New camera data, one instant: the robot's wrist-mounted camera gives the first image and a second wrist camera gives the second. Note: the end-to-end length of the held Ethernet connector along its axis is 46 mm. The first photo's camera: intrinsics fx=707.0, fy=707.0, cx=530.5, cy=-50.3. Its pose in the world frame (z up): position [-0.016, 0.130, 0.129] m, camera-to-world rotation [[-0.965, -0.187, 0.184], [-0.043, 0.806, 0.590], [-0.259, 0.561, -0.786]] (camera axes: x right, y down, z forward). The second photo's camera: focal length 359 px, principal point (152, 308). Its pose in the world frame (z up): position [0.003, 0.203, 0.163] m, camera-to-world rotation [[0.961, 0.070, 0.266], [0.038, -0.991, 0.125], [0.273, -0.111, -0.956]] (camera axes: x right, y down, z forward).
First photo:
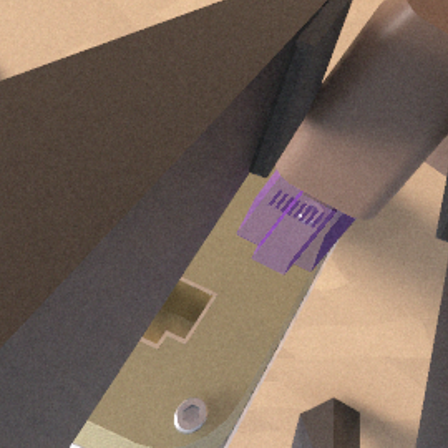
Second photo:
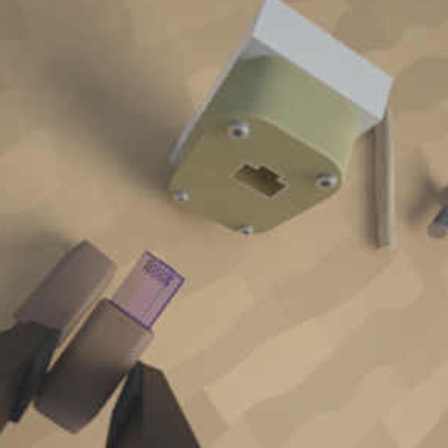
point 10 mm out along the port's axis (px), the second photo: (247, 214)
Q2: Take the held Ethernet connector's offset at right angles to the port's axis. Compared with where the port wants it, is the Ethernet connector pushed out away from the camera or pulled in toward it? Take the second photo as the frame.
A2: Pulled in
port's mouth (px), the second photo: (258, 181)
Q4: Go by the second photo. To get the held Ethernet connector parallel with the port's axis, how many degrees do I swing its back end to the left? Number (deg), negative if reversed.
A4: -16
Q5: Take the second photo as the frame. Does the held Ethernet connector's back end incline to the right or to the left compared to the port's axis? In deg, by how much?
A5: left, 16°
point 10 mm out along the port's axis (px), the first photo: (167, 275)
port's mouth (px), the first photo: (165, 300)
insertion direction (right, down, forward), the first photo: [-0.35, 0.70, 0.62]
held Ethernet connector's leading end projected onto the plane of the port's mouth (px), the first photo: (257, 317)
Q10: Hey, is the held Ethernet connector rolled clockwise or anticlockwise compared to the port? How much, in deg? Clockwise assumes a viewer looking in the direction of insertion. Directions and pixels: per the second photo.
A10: anticlockwise, 6°
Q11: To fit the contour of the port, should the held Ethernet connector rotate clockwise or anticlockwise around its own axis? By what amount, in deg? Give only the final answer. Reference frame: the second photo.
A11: clockwise, 6°
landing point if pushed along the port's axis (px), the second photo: (204, 161)
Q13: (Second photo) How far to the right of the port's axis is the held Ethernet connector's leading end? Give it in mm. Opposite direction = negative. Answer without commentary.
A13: -15.0
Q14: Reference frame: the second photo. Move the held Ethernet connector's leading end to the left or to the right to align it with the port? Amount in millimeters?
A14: right, 15.0 mm
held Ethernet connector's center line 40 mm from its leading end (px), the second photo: (70, 397)
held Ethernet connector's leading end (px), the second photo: (164, 265)
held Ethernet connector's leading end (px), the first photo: (281, 235)
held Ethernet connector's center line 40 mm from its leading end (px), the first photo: (432, 46)
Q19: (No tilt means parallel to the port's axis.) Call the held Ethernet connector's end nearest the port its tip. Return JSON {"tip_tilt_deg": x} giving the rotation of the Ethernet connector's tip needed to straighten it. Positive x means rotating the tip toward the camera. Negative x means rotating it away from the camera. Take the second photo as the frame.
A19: {"tip_tilt_deg": -12}
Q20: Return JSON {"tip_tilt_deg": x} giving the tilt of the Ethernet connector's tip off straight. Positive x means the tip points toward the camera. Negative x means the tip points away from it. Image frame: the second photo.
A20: {"tip_tilt_deg": 12}
